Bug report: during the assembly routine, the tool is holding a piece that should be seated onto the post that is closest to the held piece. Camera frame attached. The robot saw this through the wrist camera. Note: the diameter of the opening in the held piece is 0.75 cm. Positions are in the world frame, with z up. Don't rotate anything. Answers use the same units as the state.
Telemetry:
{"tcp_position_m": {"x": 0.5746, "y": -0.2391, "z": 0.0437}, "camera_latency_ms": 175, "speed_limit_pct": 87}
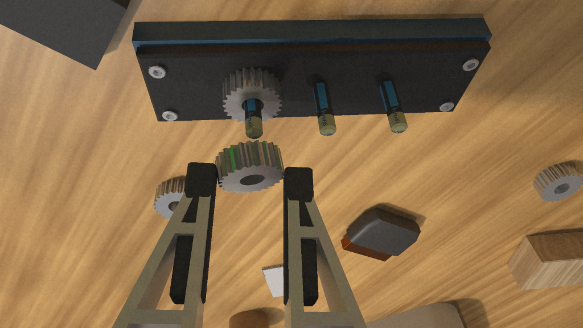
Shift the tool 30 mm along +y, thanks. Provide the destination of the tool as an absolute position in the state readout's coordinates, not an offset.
{"x": 0.5746, "y": -0.2091, "z": 0.0437}
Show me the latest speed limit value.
87%
